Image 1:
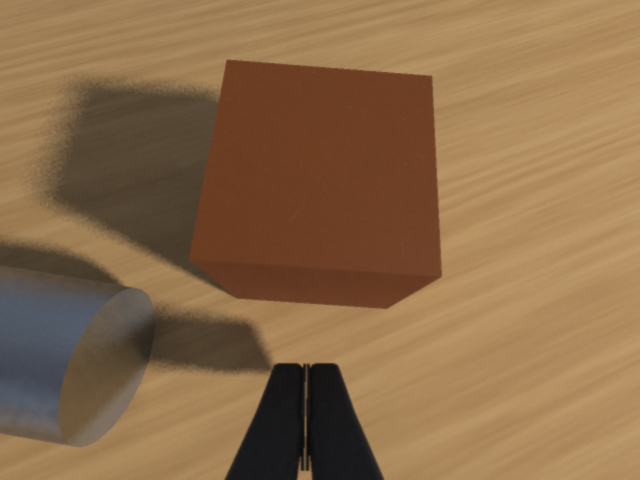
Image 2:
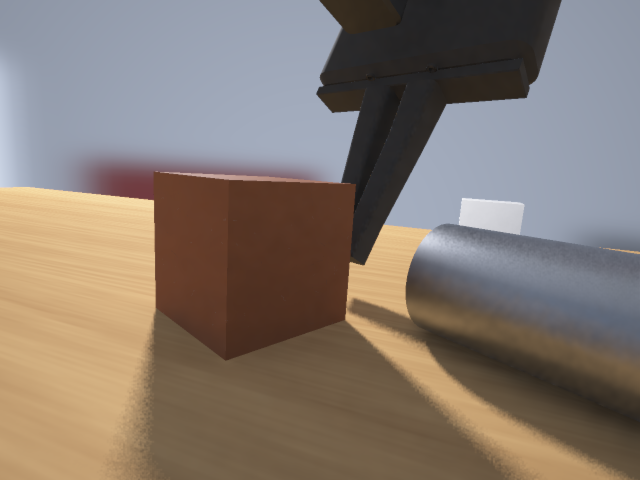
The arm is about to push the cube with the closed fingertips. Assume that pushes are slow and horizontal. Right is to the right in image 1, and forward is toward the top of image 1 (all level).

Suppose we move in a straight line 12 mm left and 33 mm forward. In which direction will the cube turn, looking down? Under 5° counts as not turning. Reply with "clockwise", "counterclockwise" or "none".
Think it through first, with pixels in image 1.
The push goes from [306, 386] to [266, 267].
In image 1, it goes mostly up.
The center of mass is at [319, 204]. Projected to the push's height, it's at [318, 216].
The push's line passes left of the center of mass.
Pushing up, left of the center of mass, turns it clockwise.
Answer: clockwise

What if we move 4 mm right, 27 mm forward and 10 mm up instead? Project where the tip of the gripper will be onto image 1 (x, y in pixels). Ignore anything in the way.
[323, 282]

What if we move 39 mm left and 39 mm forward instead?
[181, 249]
